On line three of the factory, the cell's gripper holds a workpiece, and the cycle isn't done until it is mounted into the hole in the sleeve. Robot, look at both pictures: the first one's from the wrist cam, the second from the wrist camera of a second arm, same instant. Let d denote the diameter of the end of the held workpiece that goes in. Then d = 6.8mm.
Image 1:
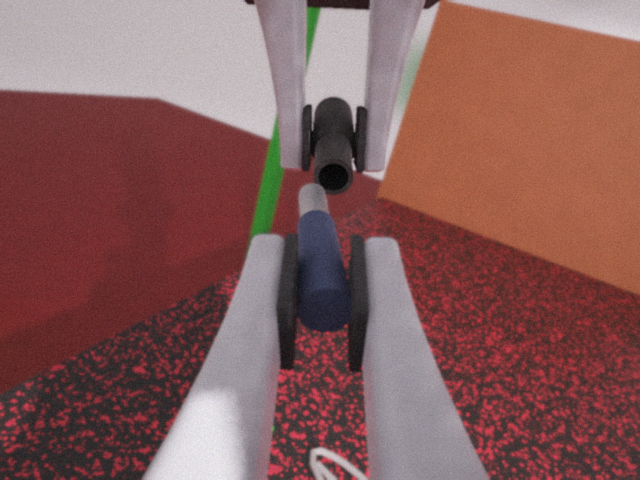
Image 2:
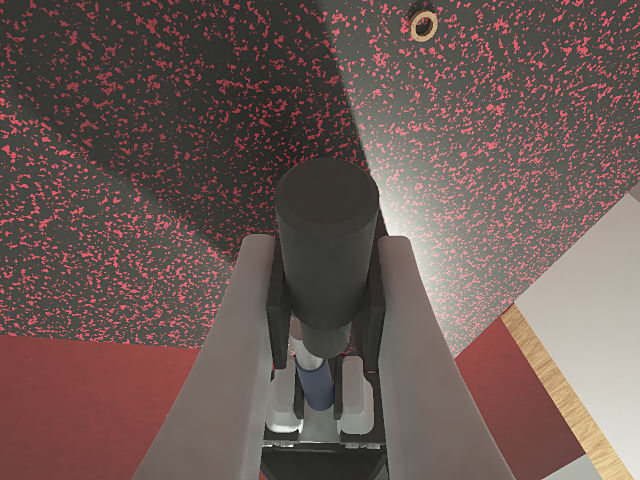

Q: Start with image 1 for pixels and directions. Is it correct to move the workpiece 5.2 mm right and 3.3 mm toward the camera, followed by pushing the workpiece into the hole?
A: No. Swing the workpiece's tail end 5° left and 5° away from the camera, pivoting on its tip. Then make that move, and push it straight in.
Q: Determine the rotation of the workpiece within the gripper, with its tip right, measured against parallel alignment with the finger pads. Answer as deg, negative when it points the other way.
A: -5
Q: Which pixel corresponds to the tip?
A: (312, 195)
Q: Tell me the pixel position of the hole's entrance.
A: (333, 177)
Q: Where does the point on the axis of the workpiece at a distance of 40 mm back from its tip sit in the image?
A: (323, 291)
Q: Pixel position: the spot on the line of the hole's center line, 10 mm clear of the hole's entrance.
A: (333, 196)
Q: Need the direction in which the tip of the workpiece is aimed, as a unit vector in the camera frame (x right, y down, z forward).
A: [-0.06, -0.51, 0.86]
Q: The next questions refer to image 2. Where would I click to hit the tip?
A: (302, 327)
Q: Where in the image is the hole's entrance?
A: (325, 335)
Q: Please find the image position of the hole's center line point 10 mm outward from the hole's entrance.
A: (325, 351)
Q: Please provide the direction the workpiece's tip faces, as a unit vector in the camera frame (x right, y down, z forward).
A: [-0.09, -0.62, -0.78]
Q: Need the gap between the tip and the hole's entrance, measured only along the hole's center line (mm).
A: 3.8 mm
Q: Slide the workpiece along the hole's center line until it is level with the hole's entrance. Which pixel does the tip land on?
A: (301, 320)
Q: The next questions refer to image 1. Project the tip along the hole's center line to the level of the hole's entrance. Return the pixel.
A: (312, 188)
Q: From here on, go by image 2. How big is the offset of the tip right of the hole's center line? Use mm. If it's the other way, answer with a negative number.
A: -5.0
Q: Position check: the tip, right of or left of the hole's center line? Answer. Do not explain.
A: left
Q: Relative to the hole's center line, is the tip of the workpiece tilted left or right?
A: left
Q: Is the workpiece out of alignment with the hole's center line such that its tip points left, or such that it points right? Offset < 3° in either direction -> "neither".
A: left
